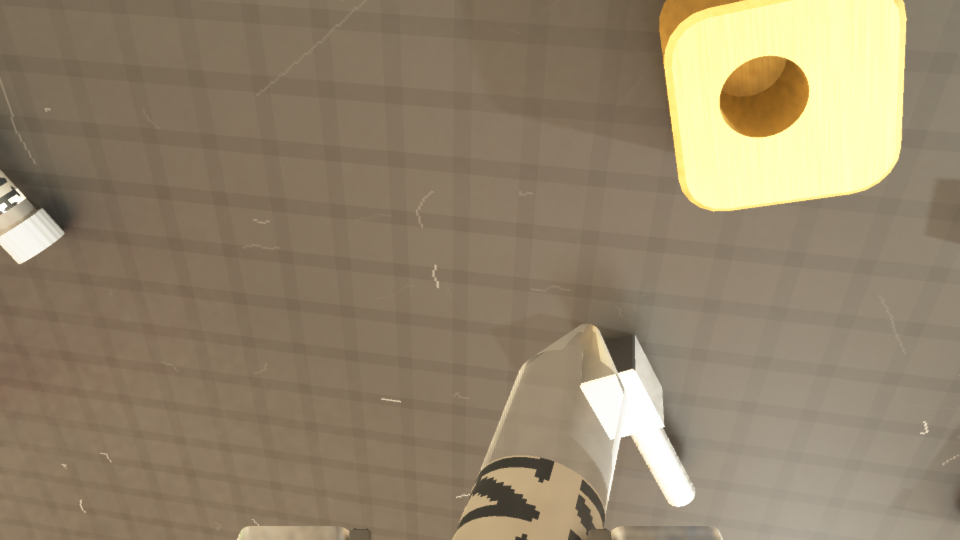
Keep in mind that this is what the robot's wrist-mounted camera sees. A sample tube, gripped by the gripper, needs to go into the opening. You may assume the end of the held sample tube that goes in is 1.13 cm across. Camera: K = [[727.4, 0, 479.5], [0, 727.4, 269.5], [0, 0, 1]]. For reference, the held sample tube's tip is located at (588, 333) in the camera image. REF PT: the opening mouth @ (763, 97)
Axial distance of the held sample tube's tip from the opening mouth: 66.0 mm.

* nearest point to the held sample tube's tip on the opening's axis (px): (863, 321)
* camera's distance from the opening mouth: 14.1 cm
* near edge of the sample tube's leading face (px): (585, 323)
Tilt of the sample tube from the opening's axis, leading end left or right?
right
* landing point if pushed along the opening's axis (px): (603, 116)
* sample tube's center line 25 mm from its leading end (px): (536, 511)
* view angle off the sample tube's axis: 38°
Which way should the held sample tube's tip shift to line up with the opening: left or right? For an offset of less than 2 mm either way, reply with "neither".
right
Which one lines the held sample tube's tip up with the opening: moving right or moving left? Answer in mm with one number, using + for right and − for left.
28
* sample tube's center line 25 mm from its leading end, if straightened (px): (574, 518)
